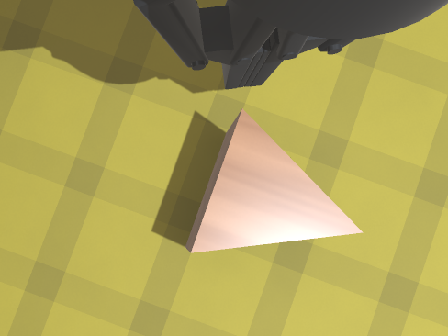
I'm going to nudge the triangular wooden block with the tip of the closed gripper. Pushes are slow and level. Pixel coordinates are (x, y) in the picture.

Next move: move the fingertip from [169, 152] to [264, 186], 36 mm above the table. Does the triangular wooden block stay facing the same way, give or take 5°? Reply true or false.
false
